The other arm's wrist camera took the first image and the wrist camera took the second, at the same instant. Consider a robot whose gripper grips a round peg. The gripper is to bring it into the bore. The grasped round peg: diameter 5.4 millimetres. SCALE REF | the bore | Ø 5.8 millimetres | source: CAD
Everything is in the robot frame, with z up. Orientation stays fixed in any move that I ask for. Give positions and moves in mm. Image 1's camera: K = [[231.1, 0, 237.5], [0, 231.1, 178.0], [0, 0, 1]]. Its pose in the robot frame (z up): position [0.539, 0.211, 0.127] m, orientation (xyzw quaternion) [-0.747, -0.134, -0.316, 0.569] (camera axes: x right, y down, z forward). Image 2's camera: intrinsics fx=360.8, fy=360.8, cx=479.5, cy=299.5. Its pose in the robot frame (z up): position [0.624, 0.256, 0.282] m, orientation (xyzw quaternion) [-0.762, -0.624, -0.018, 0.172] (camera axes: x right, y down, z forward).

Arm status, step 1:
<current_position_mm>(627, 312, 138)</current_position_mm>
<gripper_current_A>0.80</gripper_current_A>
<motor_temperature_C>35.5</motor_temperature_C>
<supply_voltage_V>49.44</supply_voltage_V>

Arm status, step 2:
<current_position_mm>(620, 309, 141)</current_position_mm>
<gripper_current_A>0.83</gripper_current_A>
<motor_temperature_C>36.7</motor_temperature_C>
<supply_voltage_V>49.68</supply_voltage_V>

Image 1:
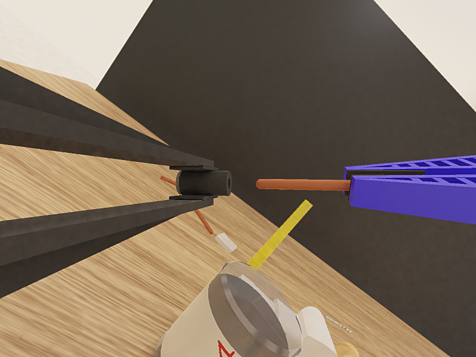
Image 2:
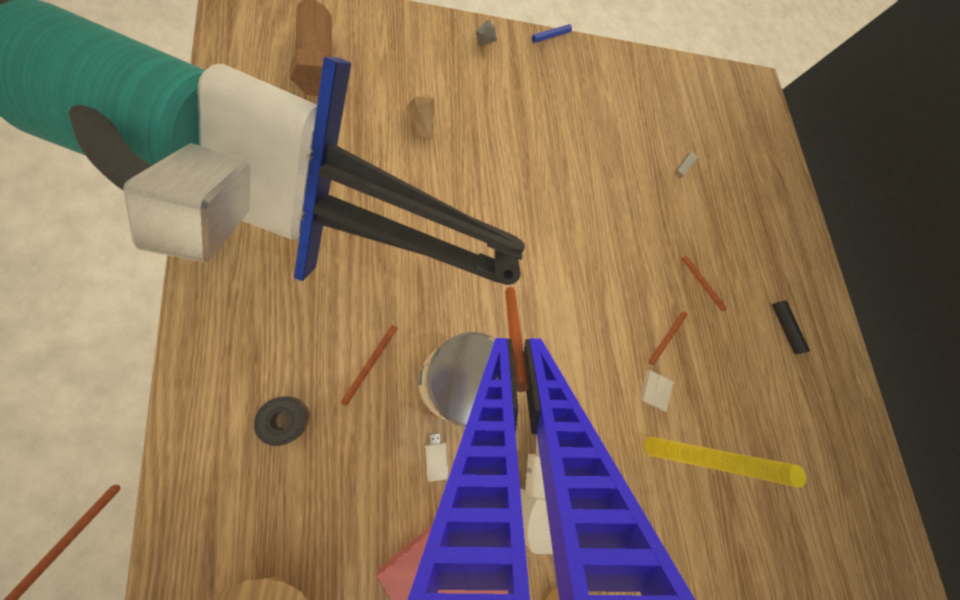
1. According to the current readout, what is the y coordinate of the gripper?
309

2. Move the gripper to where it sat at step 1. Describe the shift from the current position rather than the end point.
(7, 3, -3)
